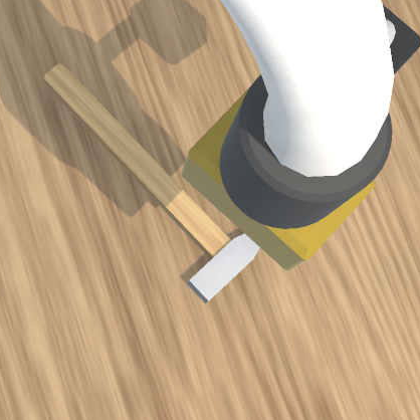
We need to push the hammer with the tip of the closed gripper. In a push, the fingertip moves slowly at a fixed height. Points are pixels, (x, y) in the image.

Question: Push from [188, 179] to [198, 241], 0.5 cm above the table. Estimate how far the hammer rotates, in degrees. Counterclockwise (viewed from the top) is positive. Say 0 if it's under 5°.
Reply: 30
